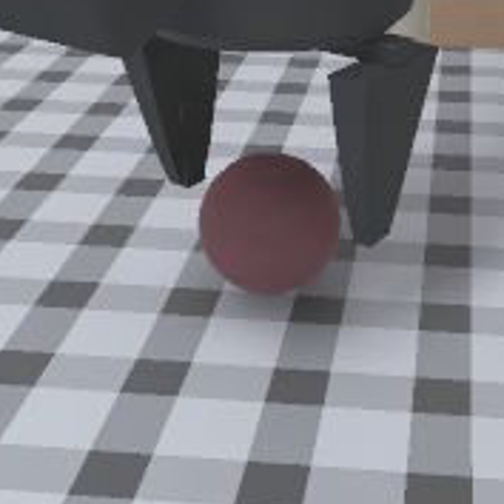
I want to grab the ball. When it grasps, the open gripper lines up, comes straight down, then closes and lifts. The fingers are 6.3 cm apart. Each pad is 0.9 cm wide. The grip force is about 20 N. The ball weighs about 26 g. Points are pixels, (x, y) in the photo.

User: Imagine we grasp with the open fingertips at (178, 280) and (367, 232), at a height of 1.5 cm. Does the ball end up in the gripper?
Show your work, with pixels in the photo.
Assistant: Way in: clear.
The fingers overlap it by 2.9 cm from their tips.
Width at the pads: 4.2 cm
Once gripped, the pads press on it about 5° from head-on.
Weight: about 26 g
Center of mass: (270, 223), 0.8 cm horizontally from the middle of where it's gripped
The pads can hold that.
Answer: Yes
